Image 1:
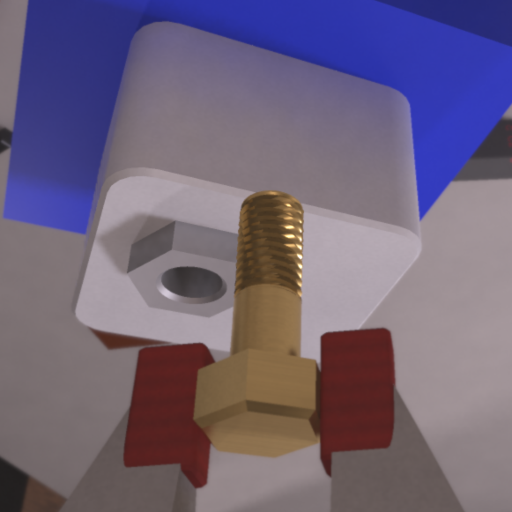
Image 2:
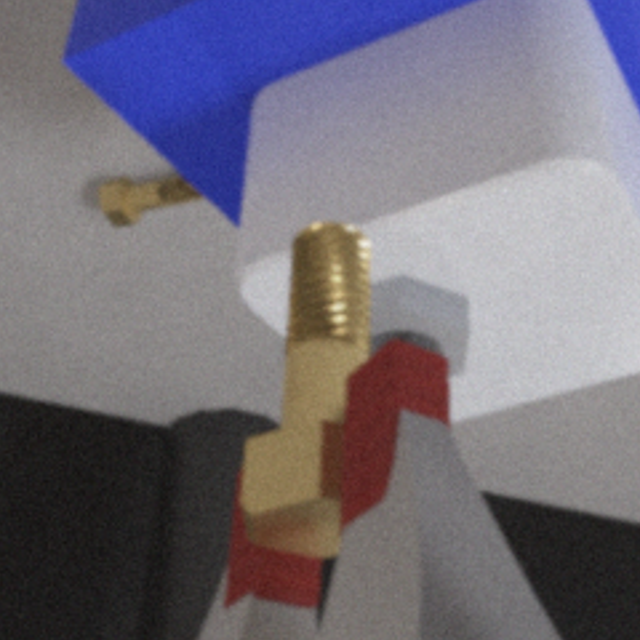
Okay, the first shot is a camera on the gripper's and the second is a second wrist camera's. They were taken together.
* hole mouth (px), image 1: [191, 285]
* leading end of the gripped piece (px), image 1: [272, 208]
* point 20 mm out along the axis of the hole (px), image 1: [180, 387]
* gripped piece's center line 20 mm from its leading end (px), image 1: [267, 320]
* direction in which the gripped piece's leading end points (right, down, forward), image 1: [-0.04, -0.82, 0.57]
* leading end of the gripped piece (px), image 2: [331, 244]
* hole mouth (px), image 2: [400, 353]
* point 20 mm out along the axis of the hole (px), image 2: [401, 477]
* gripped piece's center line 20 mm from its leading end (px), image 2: [326, 384]
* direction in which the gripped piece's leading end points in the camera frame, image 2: [-0.06, -0.81, 0.58]
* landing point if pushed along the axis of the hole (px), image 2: [332, 232]
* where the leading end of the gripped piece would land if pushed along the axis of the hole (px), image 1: [272, 198]
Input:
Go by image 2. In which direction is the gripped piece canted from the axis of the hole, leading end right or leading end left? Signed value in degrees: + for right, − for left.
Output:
0
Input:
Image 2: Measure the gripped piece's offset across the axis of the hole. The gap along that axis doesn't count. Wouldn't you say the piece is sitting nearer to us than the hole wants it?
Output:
Yes
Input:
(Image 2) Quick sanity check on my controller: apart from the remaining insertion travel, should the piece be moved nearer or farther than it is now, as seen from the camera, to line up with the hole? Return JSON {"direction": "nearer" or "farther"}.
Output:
{"direction": "farther"}
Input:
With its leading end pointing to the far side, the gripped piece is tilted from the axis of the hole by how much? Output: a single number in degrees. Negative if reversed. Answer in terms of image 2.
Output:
0
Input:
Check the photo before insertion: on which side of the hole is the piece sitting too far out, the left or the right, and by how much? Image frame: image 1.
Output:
The right, 12.1 mm
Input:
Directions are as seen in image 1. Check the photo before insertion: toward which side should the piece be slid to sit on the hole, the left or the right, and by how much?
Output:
The left, 12.1 mm
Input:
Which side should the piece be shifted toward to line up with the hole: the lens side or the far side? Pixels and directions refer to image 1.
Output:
the far side
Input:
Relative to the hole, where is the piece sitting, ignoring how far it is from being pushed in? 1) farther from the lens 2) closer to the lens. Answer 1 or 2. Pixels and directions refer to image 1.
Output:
2
